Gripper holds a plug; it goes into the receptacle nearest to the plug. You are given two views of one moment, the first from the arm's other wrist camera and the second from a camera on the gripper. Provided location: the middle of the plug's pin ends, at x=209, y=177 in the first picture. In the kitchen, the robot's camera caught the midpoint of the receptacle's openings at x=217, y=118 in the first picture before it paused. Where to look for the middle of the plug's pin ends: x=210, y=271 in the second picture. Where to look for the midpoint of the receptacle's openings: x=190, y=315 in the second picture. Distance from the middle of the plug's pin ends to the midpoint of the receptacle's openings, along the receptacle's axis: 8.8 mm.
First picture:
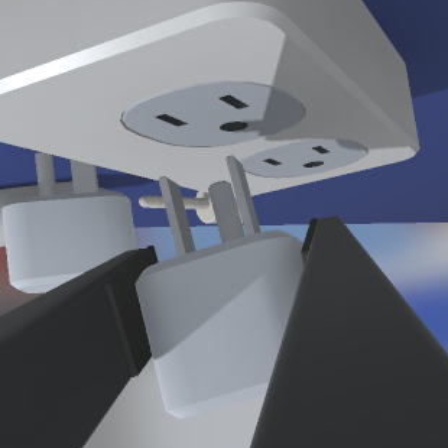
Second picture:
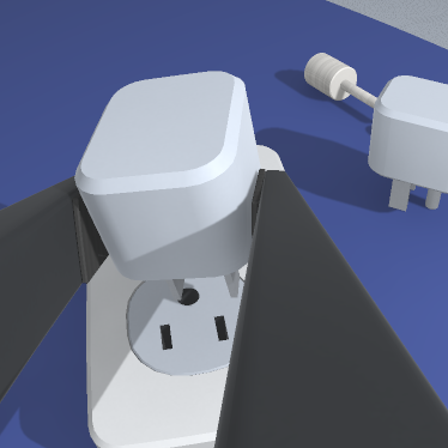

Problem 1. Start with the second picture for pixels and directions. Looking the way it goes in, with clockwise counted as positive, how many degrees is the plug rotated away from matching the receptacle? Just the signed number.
+15

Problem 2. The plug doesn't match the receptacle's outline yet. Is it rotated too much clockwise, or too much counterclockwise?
It's rotated too much clockwise.

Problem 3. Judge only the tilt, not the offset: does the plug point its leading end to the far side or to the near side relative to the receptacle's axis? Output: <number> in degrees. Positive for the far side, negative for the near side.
1

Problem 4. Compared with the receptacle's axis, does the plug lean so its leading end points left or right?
right

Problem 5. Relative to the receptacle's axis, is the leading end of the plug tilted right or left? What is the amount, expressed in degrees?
right, 8 degrees

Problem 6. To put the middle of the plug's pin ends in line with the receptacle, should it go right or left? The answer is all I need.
left

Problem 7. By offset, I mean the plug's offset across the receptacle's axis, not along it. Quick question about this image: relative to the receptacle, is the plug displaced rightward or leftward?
It's displaced rightward.

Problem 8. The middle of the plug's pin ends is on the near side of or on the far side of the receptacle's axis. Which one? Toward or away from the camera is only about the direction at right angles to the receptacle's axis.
far side

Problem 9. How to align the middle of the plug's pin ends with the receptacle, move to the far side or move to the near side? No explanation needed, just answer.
near side
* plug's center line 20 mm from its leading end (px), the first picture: x=236, y=276
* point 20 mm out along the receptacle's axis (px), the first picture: x=233, y=226
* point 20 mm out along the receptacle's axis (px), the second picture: x=180, y=255
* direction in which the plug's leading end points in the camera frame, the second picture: [0.13, 0.74, 0.66]
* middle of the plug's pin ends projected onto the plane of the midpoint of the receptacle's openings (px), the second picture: x=213, y=296
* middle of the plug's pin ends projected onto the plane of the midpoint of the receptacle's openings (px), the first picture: x=203, y=132

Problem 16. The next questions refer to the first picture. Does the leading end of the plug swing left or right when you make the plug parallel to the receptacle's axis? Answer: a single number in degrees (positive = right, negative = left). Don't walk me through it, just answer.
7
